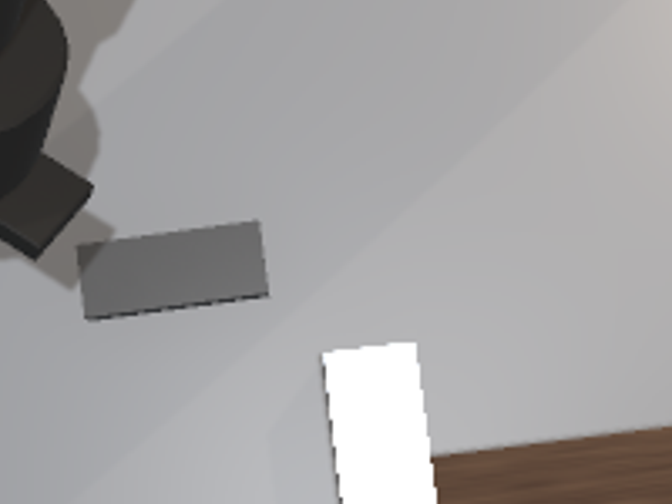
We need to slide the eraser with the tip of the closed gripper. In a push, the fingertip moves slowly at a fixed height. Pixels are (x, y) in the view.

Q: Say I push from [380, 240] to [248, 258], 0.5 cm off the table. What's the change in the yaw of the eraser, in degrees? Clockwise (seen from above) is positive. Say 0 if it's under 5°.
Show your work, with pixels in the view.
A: In the view, it goes mostly left.
The center of mass is at [173, 271].
The push's line passes through the center of mass.
Pushing left, through the center of mass, slides it with almost no turn.
Answer: 0
